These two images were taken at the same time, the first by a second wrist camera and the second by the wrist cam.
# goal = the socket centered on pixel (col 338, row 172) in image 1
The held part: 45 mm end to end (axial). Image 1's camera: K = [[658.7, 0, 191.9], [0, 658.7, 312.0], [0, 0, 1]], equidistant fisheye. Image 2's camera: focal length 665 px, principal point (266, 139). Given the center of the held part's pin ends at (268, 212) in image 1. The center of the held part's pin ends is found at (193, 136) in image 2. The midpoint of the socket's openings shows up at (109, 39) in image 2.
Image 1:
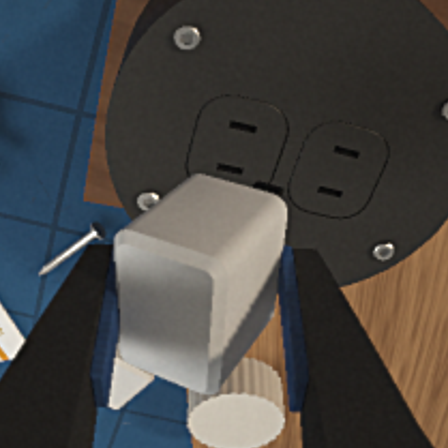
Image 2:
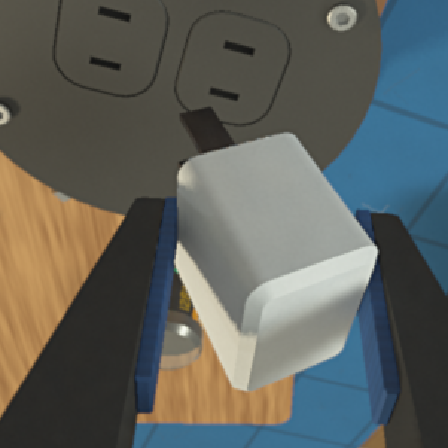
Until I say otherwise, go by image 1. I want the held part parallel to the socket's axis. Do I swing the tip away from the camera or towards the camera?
Towards
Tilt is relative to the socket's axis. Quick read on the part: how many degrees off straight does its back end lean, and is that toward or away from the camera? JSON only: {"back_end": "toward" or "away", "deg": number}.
{"back_end": "toward", "deg": 14.2}
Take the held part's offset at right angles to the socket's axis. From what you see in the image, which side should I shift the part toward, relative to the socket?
The right
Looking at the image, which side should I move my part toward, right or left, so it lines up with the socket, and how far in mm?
Right, 18 mm
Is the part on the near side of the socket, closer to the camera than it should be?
Yes
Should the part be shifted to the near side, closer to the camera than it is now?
No
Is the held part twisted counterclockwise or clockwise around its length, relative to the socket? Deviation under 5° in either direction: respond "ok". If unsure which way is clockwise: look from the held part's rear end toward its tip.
Counterclockwise
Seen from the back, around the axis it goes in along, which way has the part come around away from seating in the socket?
Counterclockwise
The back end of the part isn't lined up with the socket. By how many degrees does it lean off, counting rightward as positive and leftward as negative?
-24.3°
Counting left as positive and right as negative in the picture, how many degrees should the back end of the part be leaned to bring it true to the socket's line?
-24.3°
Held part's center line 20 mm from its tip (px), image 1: (228, 253)
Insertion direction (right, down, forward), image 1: [0.03, -0.69, 0.72]
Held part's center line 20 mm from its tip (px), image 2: (236, 210)
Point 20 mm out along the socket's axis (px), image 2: (90, 90)
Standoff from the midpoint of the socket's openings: 26 mm
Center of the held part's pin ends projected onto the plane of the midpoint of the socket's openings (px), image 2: (203, 65)
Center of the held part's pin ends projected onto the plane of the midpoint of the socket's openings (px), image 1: (261, 153)
